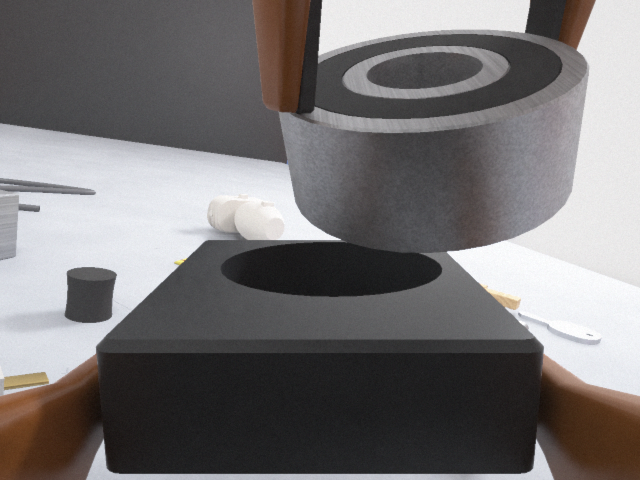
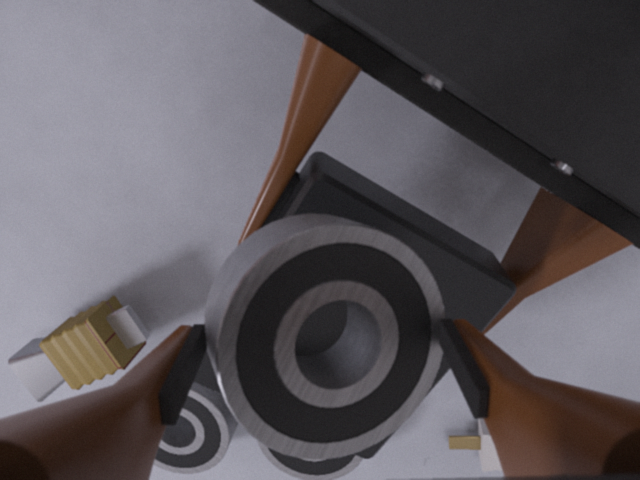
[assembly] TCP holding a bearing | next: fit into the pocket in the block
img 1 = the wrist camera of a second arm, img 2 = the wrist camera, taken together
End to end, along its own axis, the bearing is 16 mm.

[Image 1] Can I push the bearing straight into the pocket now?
Not yet. Tilt the bearing's tail end 5° to the right and 23° away from the viewer, pivoting on its leading end. Move the bearing 15.9 mm to the left and 16.6 mm away from the viewer. Then guide it straight in.
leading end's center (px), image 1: [426, 174]
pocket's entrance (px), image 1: [330, 263]
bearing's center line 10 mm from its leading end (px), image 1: [424, 112]
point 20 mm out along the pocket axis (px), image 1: [331, 159]
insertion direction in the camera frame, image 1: [0.00, 0.98, 0.20]
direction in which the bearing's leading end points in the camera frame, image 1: [0.13, 0.82, 0.55]
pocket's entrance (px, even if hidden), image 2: [322, 355]
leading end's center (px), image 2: [310, 317]
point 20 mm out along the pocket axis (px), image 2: [323, 413]
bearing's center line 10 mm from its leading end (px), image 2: [327, 333]
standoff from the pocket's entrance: 18.6 mm
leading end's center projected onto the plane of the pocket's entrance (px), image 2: [311, 272]
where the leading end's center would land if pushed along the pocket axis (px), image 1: [421, 291]

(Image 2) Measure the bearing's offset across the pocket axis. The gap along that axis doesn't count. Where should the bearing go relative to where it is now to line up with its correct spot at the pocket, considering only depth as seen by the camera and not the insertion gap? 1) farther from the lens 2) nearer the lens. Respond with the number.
1
